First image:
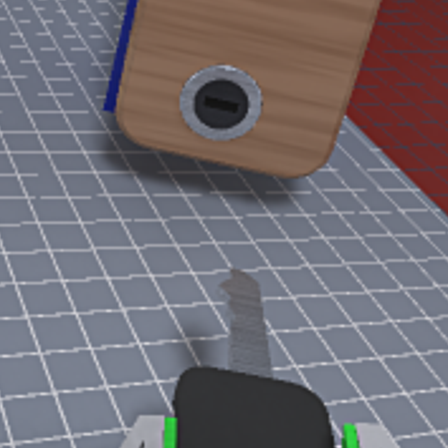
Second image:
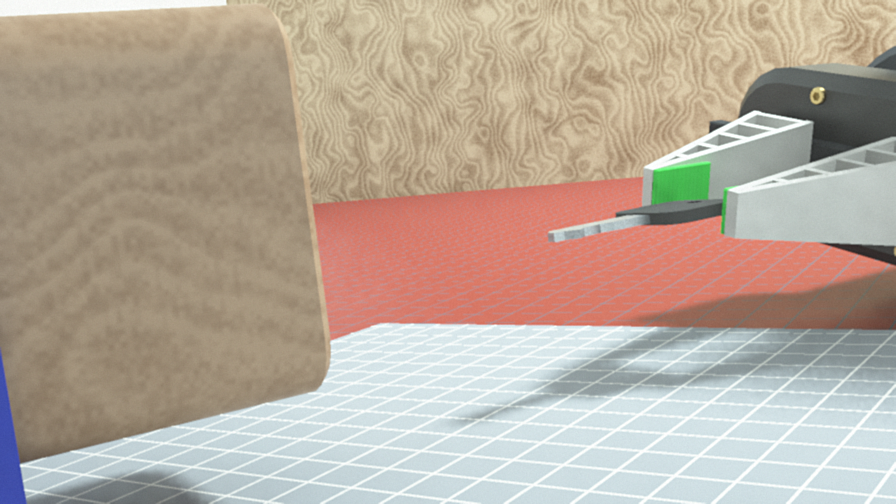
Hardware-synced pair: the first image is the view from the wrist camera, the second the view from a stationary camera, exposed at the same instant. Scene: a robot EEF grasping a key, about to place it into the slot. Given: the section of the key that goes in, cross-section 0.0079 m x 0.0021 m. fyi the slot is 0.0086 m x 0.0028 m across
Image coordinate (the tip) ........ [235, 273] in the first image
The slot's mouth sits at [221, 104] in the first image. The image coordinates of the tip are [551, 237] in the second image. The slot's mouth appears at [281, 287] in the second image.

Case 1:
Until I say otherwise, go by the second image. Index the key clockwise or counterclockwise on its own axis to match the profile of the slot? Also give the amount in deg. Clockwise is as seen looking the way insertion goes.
Counterclockwise, 1°
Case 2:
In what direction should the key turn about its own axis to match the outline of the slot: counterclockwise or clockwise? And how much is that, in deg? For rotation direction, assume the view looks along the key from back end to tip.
Counterclockwise, 1°
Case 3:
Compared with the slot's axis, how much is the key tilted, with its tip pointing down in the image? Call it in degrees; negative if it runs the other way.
1
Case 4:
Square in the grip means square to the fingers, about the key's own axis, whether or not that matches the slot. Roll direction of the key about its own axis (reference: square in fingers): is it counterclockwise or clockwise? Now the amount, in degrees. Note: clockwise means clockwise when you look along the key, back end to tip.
Clockwise, 13°
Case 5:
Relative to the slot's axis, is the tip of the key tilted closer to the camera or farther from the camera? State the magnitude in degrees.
Closer, 3°
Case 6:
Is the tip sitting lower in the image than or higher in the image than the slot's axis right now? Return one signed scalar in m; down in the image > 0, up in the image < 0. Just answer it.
0.0003
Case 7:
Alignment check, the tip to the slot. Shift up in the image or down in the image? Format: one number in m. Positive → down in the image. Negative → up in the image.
-0.0003
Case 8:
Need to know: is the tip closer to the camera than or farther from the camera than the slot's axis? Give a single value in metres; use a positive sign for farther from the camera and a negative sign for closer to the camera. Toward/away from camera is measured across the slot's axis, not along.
0.0024
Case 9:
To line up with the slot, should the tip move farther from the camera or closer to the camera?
Closer
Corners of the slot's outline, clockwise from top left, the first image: [205, 96], [239, 103], [236, 113], [202, 105]
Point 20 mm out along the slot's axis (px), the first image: [221, 143]
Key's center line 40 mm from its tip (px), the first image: [254, 438]
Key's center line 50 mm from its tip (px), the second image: [701, 206]
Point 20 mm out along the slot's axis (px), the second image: [370, 270]
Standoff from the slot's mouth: 0.0682 m
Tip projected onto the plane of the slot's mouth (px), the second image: [277, 290]
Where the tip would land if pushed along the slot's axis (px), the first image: [229, 108]
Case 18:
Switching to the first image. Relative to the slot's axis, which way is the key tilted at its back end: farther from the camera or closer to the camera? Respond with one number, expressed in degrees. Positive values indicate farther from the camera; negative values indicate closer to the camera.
1
